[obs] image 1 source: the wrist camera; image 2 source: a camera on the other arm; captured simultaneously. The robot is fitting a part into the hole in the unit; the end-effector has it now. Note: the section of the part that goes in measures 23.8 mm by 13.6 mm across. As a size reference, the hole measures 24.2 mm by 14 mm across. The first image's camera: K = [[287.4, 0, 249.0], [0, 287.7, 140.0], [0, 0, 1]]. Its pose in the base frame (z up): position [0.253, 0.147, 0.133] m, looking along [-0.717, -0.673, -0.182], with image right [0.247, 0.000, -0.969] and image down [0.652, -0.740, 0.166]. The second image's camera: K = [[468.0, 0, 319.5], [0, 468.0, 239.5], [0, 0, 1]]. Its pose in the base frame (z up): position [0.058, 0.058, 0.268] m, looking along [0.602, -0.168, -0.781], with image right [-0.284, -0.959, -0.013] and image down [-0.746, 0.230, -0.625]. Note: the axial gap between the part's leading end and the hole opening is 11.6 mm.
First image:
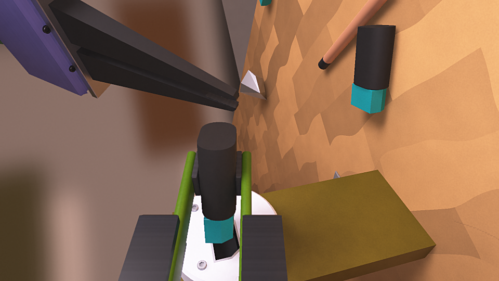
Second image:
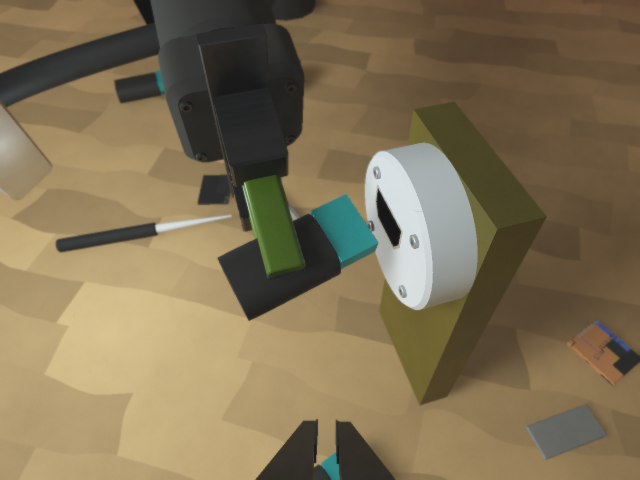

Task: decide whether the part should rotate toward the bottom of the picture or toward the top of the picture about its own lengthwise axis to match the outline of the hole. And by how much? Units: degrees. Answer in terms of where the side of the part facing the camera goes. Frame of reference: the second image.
14° up
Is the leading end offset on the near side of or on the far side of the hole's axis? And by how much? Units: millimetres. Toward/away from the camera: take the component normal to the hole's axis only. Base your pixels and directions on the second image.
1 mm to the near side
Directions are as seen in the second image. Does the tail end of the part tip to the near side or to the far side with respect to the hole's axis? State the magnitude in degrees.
4° to the near side
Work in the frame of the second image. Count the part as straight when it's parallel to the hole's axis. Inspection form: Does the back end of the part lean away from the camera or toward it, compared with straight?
The back end leans 4° toward the camera.
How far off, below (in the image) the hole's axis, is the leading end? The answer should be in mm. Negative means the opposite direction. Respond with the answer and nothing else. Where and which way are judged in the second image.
0
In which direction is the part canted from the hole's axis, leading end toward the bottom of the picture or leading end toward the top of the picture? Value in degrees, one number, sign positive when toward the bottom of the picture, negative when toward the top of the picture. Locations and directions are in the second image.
-13
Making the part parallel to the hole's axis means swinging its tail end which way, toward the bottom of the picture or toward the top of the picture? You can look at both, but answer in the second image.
up
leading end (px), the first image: (221, 225)
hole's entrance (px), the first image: (224, 236)
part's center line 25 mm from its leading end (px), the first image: (219, 188)
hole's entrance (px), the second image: (387, 220)
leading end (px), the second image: (360, 225)
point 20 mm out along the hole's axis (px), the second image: (339, 231)
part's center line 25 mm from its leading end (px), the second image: (304, 253)
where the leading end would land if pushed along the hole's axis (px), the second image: (387, 218)
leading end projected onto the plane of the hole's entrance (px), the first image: (222, 236)
